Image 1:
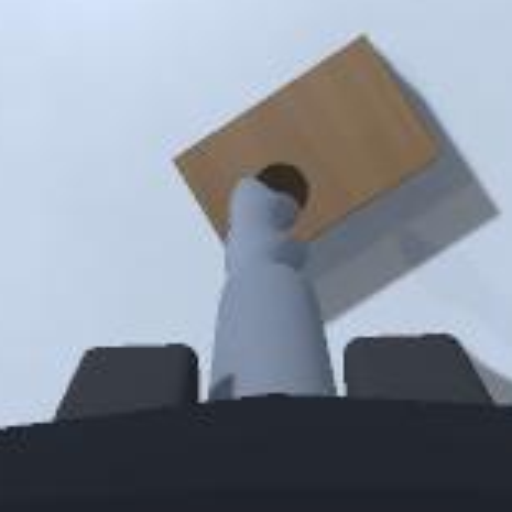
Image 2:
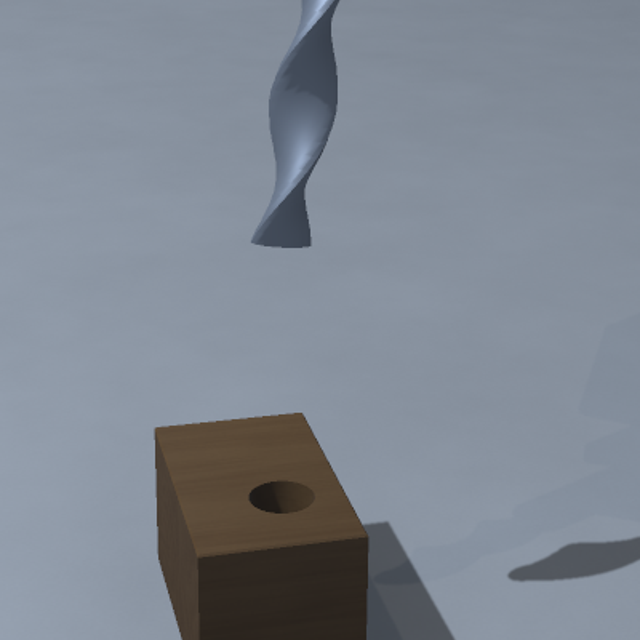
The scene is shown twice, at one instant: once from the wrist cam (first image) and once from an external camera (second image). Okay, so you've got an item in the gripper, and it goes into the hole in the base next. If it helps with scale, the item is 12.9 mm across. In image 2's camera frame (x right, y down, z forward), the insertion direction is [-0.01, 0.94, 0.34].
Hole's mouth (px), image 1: (280, 191)
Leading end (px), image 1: (264, 204)
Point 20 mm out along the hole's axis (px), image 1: (269, 198)
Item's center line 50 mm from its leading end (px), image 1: (267, 271)
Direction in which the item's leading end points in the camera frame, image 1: [0.01, 0.02, 1.00]
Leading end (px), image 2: (281, 243)
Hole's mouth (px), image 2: (281, 496)
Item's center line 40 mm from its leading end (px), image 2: (313, 38)
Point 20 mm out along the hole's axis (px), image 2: (281, 407)
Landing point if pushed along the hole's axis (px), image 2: (280, 488)
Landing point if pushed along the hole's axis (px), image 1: (294, 185)
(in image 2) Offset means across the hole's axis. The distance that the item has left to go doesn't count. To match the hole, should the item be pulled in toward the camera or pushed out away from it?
Pulled in
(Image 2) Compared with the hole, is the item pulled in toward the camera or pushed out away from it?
Pushed out
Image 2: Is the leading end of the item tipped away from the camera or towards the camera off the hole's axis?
Towards
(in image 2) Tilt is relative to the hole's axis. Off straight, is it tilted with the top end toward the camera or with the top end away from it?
Top away
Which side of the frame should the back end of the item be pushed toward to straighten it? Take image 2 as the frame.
Left
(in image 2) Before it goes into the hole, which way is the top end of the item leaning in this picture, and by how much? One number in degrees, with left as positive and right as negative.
-8.5°
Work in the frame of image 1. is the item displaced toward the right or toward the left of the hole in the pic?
toward the right
